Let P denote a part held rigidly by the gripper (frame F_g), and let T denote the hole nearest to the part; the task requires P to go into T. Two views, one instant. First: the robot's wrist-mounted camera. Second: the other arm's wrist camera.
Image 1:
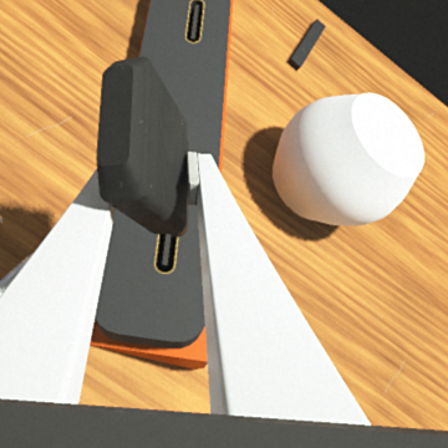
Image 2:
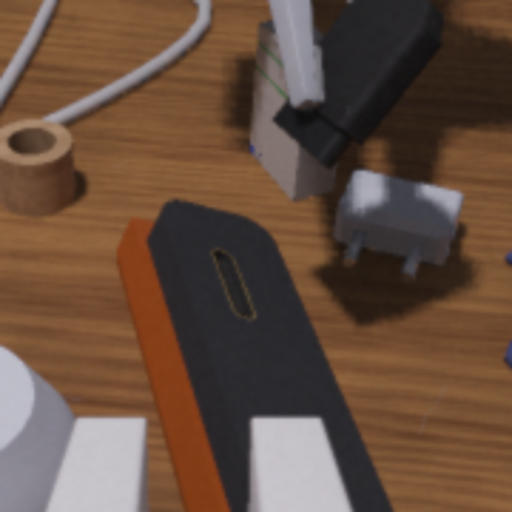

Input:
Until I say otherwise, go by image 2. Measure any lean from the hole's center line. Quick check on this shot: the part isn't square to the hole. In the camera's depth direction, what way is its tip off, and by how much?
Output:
Toward the camera, 21°

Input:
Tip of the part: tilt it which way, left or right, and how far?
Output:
8° to the right

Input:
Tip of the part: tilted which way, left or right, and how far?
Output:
8° to the left

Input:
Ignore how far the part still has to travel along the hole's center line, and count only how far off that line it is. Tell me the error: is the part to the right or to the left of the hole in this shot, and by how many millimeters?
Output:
To the left, 3 millimeters

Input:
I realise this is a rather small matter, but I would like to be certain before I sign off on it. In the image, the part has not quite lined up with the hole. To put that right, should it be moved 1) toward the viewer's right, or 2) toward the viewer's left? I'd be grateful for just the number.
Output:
1

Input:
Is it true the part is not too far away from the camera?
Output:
No
